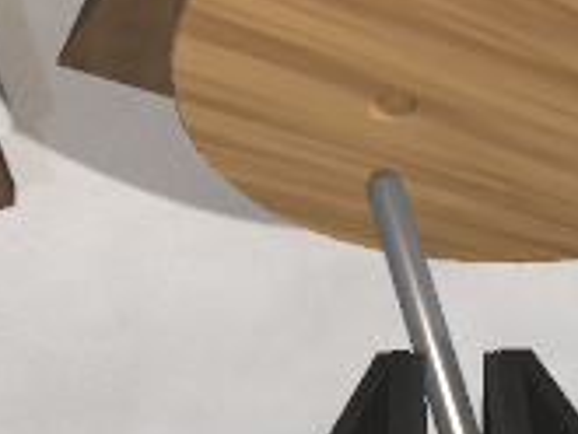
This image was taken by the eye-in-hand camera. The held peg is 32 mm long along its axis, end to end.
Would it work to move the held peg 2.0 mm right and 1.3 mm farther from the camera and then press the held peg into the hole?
Not yet. Swing the held peg's back end 14° left and 12° closer to the camera, pivoting on its tip. Then make that move, and guide it straight in.
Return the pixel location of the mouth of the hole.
(392, 107)
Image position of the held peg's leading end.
(379, 170)
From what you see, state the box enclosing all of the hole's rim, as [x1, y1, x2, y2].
[370, 95, 415, 119]
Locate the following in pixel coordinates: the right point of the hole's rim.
(415, 106)
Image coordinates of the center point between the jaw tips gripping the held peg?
(454, 392)
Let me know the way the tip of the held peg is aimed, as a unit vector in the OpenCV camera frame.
[-0.30, -0.87, 0.40]
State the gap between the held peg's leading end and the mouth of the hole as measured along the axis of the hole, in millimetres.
9.2
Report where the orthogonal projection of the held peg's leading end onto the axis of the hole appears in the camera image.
(396, 175)
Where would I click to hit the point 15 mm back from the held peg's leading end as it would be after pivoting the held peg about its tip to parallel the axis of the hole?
(385, 298)
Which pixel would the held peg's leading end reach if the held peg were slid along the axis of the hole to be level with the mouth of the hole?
(376, 103)
